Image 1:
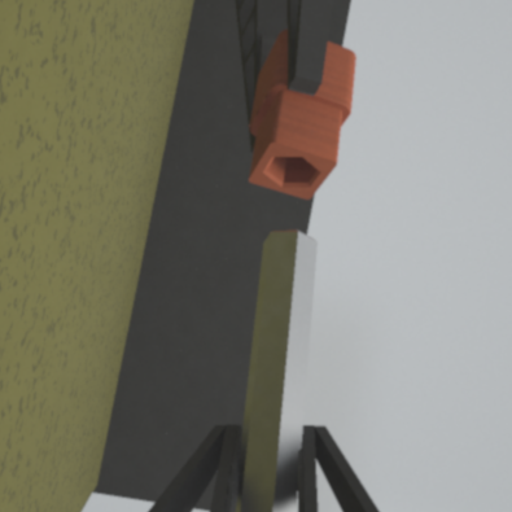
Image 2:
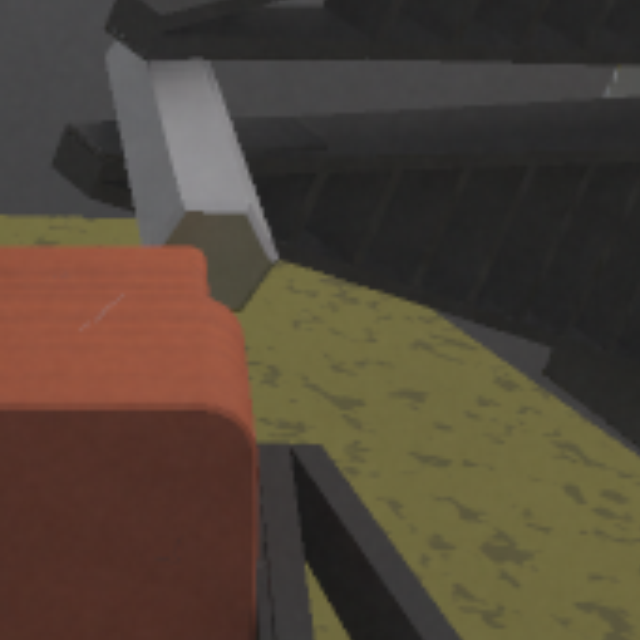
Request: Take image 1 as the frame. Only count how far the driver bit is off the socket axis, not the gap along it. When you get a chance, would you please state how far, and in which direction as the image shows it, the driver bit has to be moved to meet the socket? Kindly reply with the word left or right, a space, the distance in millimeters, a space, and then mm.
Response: left 1 mm

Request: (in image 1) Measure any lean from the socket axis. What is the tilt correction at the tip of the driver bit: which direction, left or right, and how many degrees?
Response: Right, 2°

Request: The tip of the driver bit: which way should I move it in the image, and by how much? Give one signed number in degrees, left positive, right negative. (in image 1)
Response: -2°

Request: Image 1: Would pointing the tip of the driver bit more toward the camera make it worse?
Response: Yes

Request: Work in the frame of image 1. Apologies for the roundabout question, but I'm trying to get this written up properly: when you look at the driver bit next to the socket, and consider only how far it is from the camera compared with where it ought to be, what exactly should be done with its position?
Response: Move it farther from the camera

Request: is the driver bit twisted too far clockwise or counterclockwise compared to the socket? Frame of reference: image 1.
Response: counterclockwise

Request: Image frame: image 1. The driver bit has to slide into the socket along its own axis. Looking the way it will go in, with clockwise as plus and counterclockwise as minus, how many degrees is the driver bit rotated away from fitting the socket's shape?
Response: -4°
